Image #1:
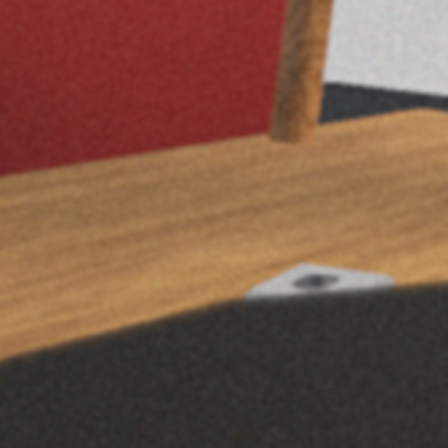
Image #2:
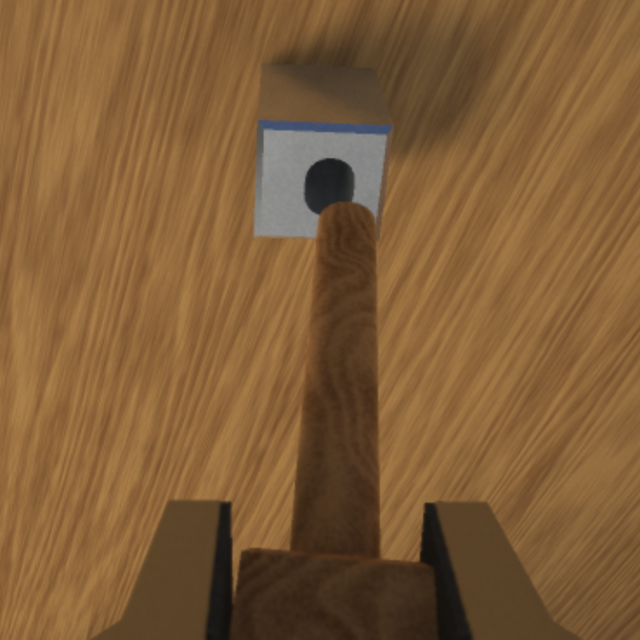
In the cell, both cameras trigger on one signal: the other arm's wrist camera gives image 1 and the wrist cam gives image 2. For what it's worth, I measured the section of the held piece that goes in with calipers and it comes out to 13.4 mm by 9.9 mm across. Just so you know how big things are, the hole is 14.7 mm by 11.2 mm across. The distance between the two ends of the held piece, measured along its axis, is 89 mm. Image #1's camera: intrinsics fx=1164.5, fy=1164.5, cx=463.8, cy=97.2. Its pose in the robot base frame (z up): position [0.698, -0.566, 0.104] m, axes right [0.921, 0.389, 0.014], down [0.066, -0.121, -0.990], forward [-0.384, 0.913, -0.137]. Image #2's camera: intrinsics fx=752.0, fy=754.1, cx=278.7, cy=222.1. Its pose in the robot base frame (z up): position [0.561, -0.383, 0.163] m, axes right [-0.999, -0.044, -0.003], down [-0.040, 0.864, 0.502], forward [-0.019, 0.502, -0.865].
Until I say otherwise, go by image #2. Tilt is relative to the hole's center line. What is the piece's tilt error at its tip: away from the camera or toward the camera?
The tip is off by 7° toward the camera.
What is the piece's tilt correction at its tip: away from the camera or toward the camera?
The tip needs 7° away from the camera.
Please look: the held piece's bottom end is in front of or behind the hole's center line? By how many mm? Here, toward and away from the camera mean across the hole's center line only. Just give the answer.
in front, 12 mm
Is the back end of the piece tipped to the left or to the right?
left
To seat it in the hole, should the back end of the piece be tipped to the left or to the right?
right
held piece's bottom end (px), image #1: [291, 141]
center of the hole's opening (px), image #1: [315, 281]
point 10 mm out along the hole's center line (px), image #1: [315, 244]
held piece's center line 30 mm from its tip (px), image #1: [308, 22]
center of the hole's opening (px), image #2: [329, 187]
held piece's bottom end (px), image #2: [346, 233]
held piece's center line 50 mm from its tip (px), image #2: [336, 496]
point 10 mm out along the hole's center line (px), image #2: [331, 209]
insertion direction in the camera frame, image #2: [0.00, -0.50, 0.86]
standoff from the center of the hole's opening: 40 mm
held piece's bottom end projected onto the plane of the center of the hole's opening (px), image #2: [332, 138]
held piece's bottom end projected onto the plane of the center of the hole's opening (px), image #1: [292, 294]
